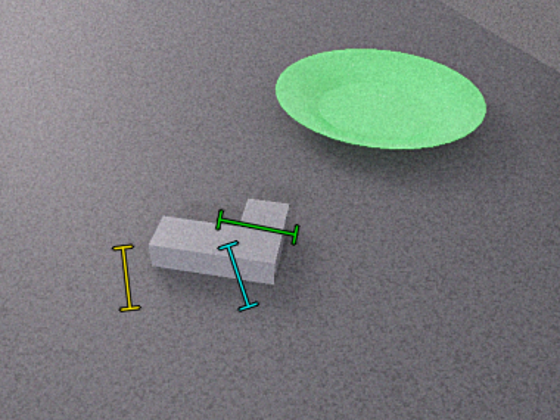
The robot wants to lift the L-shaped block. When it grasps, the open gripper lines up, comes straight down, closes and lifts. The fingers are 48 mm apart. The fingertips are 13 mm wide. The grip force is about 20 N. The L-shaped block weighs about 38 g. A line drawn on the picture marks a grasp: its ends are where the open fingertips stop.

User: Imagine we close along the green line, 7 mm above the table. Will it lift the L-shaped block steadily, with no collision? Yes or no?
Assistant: Yes
